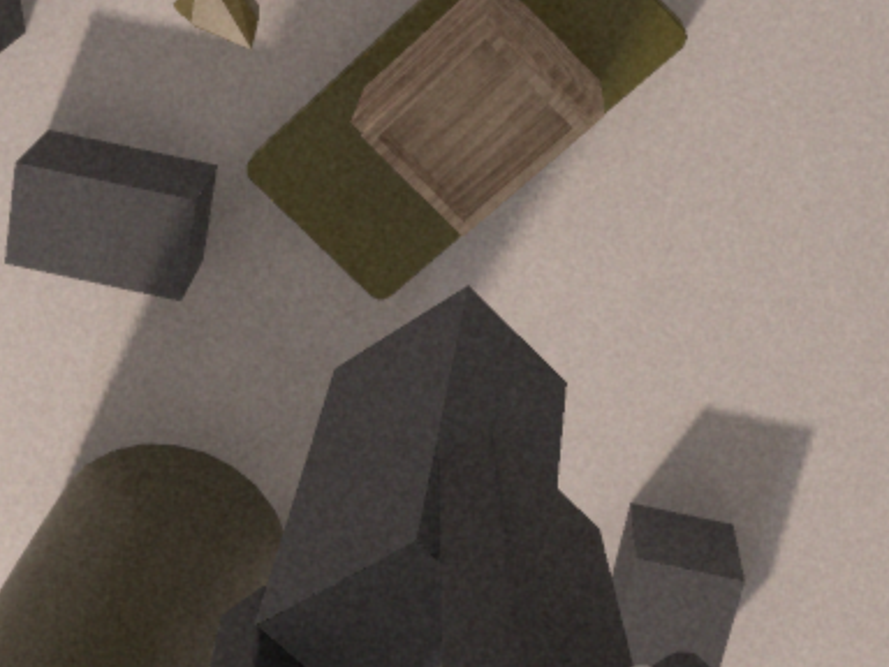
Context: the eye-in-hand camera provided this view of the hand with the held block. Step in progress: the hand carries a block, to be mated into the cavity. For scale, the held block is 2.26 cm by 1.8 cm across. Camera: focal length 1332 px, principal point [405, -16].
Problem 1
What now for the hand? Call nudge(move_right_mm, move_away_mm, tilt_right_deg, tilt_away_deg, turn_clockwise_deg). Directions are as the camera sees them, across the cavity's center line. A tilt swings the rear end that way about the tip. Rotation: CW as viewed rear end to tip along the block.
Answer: nudge(-1.0, -1.0, 3, -12, -3)
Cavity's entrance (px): [474, 132]
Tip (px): [448, 374]
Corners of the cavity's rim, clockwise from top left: [377, 136], [485, 39], [573, 128], [463, 221]
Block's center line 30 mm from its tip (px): [407, 579]
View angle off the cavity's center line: 22 degrees
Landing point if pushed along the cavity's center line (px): [479, 138]
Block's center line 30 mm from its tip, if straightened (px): [428, 535]
